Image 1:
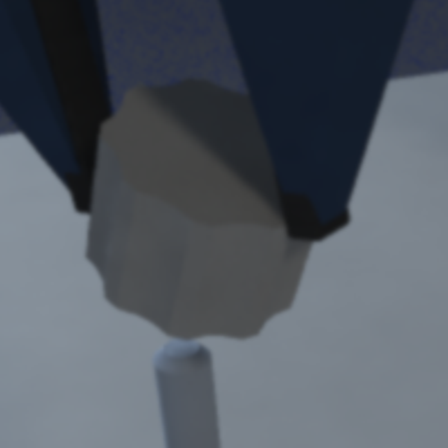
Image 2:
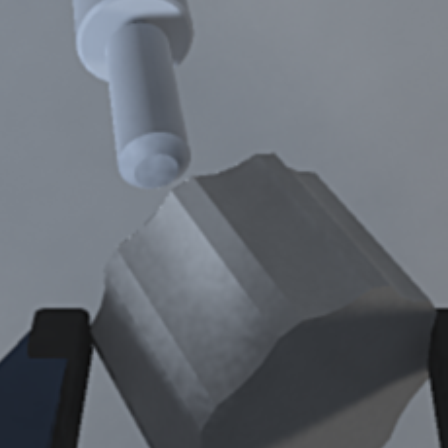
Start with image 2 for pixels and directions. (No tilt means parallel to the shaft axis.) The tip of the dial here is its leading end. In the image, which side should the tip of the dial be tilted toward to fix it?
Right
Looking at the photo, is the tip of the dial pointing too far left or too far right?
It's pointing too far left.
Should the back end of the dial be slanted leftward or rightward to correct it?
It should be slanted leftward.
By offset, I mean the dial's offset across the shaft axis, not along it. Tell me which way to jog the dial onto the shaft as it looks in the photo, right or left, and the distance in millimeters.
Left, 4.5 millimeters
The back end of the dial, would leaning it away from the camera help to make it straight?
No
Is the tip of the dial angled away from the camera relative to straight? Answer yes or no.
no
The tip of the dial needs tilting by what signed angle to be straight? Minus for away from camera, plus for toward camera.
-3°
